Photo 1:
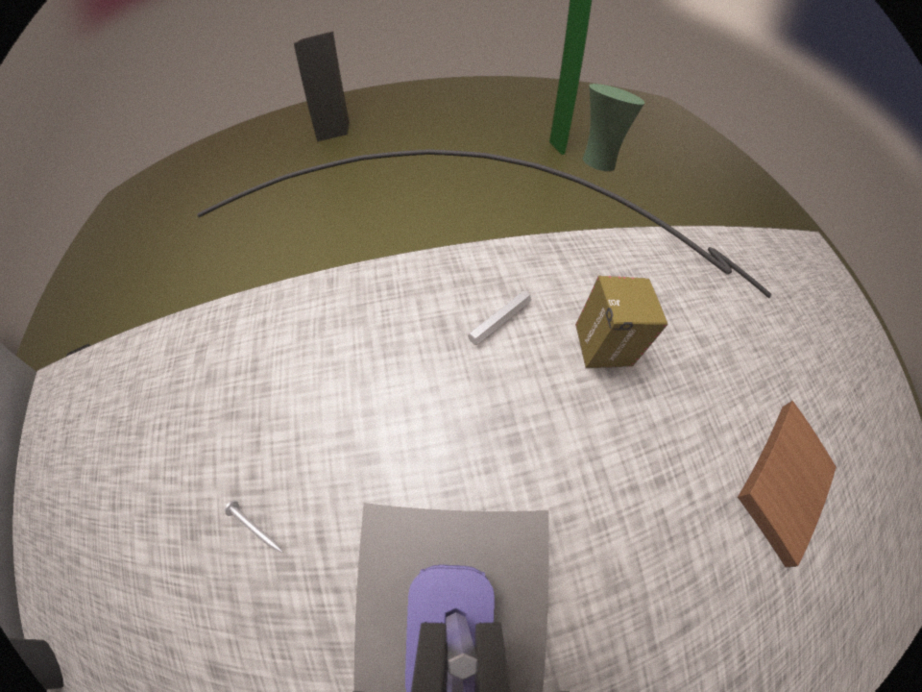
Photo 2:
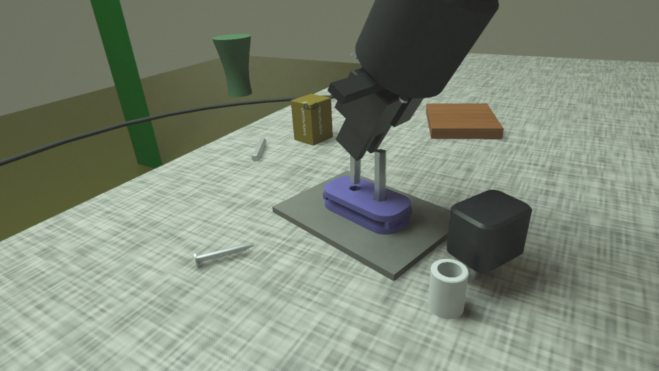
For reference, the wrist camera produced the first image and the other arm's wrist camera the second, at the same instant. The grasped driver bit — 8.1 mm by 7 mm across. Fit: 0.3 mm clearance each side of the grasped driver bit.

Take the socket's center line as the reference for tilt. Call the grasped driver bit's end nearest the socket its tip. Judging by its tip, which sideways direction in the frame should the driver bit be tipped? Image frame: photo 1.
Right
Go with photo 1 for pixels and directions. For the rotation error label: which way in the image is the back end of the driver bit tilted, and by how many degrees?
Right, 3°
